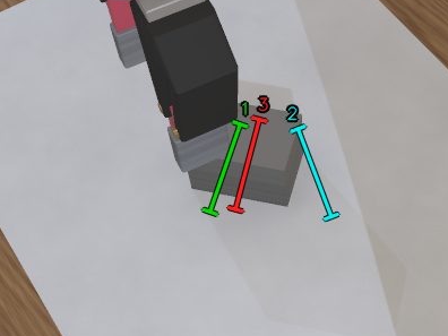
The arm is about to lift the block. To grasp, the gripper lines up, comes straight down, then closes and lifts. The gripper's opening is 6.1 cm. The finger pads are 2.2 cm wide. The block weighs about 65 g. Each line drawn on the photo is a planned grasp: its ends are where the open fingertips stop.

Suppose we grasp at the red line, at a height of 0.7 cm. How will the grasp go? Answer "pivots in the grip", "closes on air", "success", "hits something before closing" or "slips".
success
